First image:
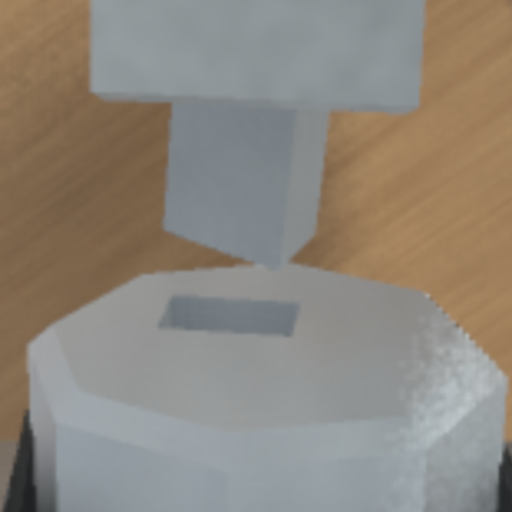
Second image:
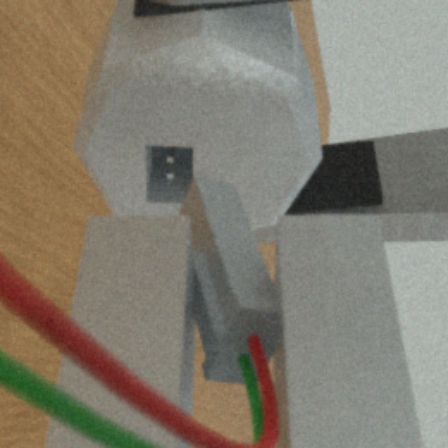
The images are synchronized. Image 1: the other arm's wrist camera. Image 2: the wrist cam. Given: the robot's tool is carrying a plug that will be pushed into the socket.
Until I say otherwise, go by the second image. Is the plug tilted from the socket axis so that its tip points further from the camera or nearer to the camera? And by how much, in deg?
further, 6°

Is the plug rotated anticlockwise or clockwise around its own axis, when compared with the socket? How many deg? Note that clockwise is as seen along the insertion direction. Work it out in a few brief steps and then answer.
Across its tip, its midline runs from x=182, y=203 to x=221, y=211
Matched to the socket, that would run from x=181, y=209 to x=223, y=205
So it's rolled about 19° clockwise
=> clockwise, 19°

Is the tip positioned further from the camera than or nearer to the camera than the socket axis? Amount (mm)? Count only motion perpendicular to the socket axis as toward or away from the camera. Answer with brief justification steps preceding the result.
The second image: tip at x=202, y=207, socket at x=169, y=175
The first image: tip at x=239, y=235, socket at x=230, y=315
Let g be the gap along the axis, d the offset away from the second image's camera, and s the offset to the right in the second image
s ≈ 4.2 mm
In the second image it looks 3.2 mm out along the axis: 0.61 g + 0.79 d - 0.03 s = 3.2
In the first image it looks 4.9 mm out along the axis: 0.92 g + 0.07 d - 0.38 s = 4.9
Solving: g = 7.2 mm, d = -1.3 mm
=> nearer, 1.3 mm

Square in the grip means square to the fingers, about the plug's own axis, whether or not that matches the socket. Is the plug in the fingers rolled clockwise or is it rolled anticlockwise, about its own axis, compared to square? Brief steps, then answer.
Across its tip, its midline runs from x=182, y=203 to x=221, y=211
Square in the fingers, that would run from x=181, y=209 to x=223, y=204
So it's rolled about 21° clockwise
=> clockwise

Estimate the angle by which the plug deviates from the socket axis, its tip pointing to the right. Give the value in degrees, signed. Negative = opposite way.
-12

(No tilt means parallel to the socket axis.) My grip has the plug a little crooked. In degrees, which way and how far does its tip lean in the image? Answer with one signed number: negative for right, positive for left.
12°
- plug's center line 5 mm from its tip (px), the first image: x=245, y=166
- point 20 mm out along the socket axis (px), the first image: x=231, y=15
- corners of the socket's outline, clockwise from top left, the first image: x=172, y=294, x=301, y=302, x=291, y=336, x=156, y=327
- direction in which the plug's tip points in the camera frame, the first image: [-0.06, 0.85, 0.52]
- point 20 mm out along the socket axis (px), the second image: x=159, y=291
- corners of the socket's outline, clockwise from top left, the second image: x=145, y=145, x=193, y=147, x=192, y=204, x=147, y=202
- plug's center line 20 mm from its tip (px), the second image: x=239, y=320
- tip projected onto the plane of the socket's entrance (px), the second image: x=203, y=169
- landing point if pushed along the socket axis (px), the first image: x=238, y=341

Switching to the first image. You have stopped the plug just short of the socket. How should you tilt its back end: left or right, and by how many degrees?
Left, 4°

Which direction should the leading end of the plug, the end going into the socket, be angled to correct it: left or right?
right

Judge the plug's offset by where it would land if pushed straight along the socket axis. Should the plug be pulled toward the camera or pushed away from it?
pushed

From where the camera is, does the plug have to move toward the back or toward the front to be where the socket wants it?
back
